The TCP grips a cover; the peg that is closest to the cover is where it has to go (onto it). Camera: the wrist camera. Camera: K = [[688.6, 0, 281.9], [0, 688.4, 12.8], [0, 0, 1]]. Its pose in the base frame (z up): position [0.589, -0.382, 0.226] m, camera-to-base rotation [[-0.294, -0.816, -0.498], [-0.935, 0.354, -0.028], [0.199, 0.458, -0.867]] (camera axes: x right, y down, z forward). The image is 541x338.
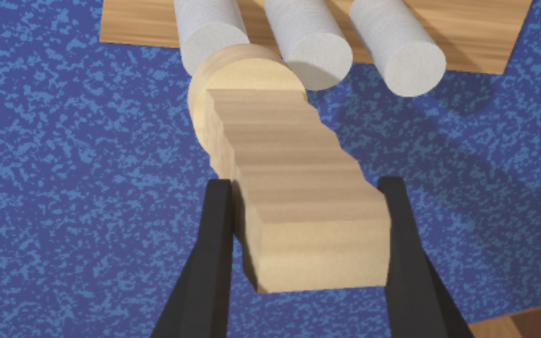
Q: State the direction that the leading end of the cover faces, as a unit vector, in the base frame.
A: [-0.22, 0.11, -0.97]

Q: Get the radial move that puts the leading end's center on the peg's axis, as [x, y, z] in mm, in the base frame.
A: [1.8, 4.1, 0.0]

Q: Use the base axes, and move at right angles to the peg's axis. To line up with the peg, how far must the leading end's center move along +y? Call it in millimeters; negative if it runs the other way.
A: 4.1

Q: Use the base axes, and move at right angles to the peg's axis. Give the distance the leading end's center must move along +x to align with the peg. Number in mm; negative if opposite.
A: 1.8

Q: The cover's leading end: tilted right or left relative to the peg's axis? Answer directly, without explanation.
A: left

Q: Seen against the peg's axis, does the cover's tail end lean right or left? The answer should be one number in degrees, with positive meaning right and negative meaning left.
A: 4.7

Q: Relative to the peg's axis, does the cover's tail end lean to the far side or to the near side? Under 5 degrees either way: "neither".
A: near side

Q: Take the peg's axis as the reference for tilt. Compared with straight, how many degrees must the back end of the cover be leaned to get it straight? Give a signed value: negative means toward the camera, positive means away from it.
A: +13.6°

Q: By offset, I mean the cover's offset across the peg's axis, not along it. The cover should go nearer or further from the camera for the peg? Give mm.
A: Nearer, 1.3 mm.

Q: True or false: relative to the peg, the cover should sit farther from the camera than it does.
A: False

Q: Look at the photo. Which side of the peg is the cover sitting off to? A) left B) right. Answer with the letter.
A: B

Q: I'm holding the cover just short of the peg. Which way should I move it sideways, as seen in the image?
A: Left.
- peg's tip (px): (216, 54)
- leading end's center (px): (242, 95)
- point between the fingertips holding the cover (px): (304, 195)
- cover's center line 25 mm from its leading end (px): (260, 130)
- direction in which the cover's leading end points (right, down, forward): [-0.23, -0.22, 0.95]
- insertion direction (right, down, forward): [-0.20, -0.46, 0.87]
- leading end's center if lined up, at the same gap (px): (226, 95)
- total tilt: 14.4 degrees
